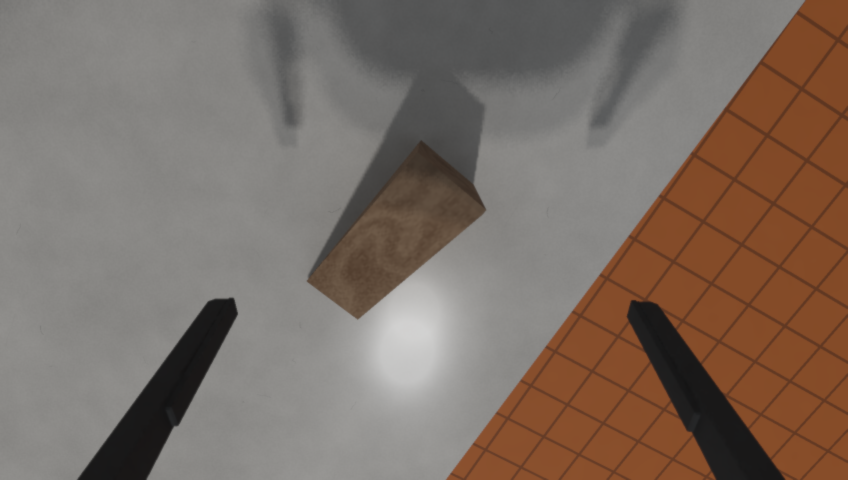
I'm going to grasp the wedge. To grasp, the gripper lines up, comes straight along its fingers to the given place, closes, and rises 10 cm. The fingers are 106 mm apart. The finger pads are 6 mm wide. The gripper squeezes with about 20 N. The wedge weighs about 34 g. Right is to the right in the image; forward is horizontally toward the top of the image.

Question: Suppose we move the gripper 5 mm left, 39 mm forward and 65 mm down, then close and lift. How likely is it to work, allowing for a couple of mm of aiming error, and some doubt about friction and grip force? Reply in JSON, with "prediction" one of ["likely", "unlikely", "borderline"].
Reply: {"prediction": "unlikely"}

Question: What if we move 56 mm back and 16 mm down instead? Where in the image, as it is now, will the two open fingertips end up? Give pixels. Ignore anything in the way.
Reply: (272, 441) and (590, 445)

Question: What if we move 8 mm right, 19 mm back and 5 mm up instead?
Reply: (265, 376) and (657, 380)

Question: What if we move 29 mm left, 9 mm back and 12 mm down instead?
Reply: (158, 315) and (510, 317)

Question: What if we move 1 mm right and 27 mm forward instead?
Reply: (230, 206) and (645, 208)

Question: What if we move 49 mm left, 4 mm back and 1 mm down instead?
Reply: (65, 314) and (446, 317)

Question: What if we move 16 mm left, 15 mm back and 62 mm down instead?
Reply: (260, 278) and (524, 279)

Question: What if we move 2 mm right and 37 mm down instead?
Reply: (284, 262) and (592, 263)
